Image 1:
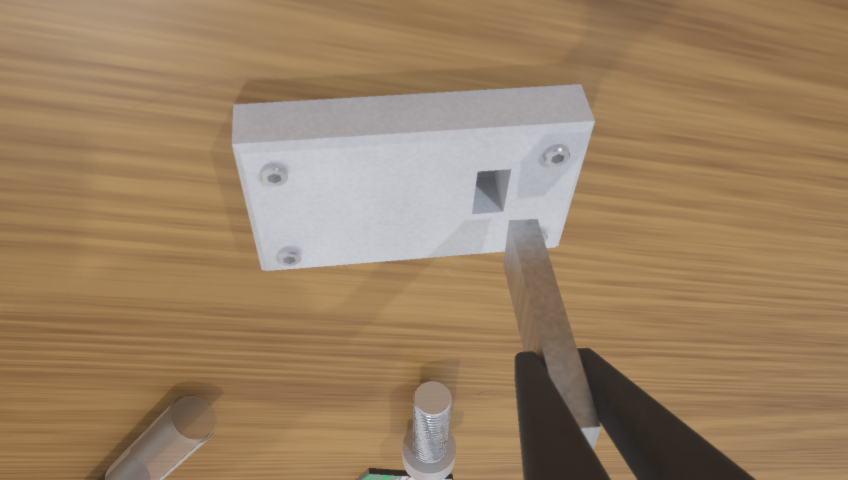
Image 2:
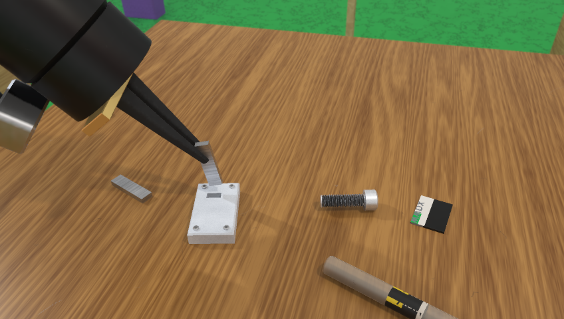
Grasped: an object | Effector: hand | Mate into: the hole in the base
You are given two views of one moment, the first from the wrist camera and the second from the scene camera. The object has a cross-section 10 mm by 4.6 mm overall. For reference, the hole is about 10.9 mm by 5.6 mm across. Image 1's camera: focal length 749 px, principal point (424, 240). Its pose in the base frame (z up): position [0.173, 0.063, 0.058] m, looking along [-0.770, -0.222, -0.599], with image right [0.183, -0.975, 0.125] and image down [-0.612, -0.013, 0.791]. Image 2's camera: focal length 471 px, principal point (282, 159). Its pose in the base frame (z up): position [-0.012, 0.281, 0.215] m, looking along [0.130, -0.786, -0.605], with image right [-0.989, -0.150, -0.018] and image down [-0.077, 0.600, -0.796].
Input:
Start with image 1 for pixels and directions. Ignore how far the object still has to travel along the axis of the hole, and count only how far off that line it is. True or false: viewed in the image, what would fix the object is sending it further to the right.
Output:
False
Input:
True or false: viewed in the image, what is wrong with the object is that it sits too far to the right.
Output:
True
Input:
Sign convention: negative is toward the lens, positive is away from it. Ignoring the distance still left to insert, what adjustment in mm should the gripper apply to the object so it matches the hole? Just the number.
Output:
-3.1
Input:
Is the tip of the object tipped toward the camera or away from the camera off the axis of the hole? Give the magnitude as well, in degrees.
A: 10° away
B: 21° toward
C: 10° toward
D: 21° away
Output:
A
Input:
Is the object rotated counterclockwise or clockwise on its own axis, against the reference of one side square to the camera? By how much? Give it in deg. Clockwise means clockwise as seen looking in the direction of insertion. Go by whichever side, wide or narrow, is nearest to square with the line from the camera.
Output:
Clockwise, 17°
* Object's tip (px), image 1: (519, 242)
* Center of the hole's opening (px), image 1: (490, 192)
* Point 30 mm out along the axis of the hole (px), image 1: (528, 350)
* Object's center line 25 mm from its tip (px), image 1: (553, 366)
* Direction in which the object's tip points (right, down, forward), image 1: [-0.09, -0.68, 0.72]
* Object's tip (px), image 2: (216, 183)
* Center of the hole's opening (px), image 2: (213, 195)
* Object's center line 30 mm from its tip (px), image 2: (204, 152)
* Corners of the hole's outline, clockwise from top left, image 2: (207, 193), (221, 192), (220, 197), (206, 197)
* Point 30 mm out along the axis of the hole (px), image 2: (209, 164)
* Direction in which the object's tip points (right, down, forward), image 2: [0.18, 0.76, 0.62]
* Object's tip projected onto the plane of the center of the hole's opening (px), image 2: (217, 192)
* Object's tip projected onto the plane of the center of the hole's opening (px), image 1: (509, 199)
